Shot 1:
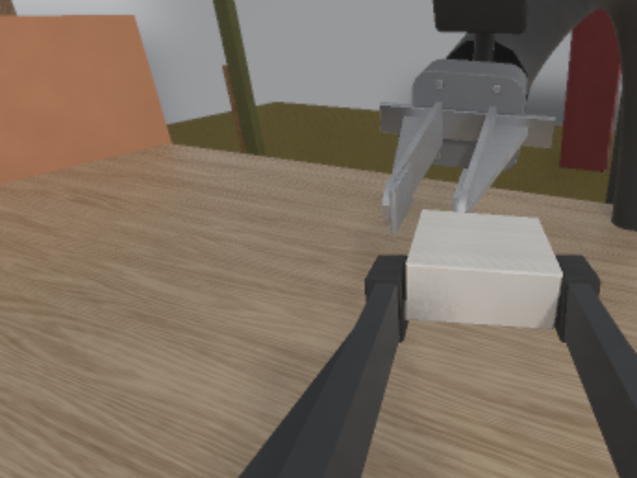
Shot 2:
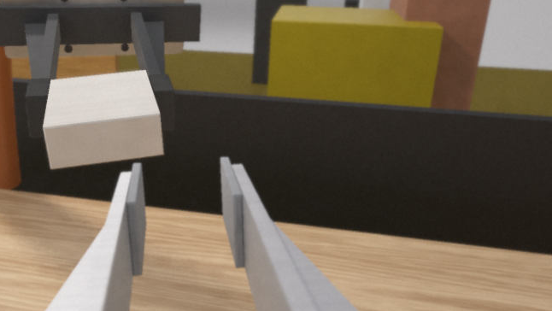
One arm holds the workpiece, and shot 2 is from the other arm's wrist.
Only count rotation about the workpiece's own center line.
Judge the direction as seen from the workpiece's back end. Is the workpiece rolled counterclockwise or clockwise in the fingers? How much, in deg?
4° clockwise
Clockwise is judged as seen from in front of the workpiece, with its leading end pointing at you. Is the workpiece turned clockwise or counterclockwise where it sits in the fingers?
counterclockwise
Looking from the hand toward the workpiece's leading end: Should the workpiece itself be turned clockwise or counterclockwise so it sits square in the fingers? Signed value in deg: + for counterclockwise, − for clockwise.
4
